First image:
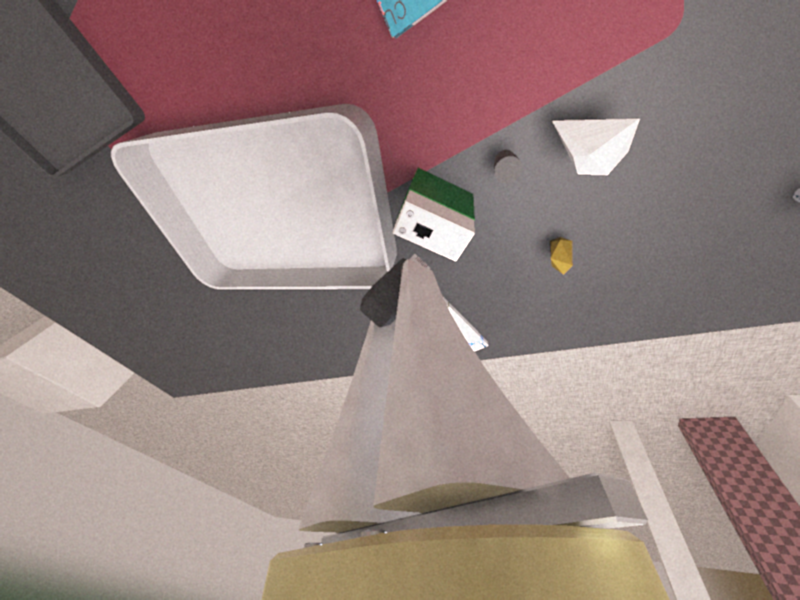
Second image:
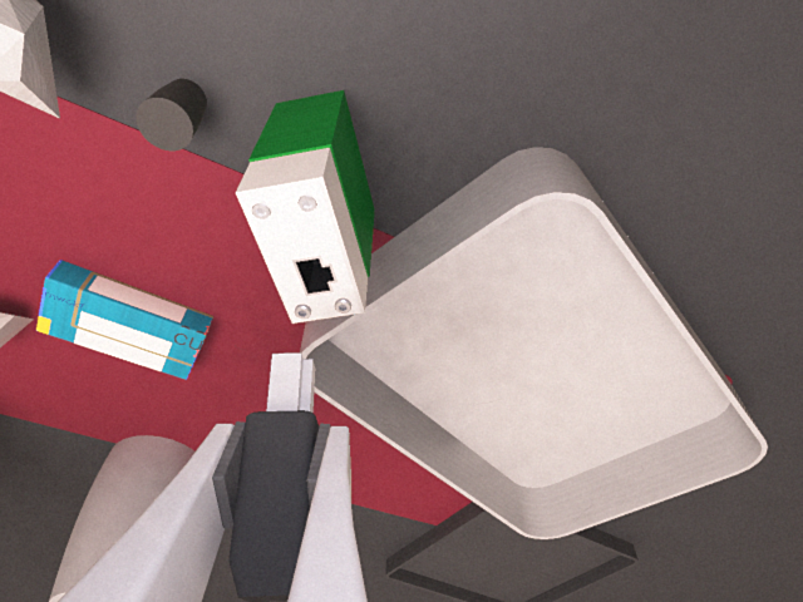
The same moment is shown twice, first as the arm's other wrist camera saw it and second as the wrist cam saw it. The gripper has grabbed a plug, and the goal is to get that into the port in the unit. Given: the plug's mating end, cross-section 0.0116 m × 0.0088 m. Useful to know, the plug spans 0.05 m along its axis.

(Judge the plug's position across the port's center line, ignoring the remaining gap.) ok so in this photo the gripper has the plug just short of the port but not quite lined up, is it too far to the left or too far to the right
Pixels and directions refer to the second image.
too far to the left

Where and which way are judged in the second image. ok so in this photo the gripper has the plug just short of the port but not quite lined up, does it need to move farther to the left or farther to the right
farther to the right

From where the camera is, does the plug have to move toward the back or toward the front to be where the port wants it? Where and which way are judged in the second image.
back

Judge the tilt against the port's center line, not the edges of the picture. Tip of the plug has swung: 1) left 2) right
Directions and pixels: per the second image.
1

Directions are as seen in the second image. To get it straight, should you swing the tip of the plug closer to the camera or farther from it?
farther

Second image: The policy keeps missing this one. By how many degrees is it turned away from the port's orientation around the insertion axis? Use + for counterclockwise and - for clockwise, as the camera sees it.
-11.1°

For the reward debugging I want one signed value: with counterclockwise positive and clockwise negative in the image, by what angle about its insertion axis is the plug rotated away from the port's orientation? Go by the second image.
-11.1°
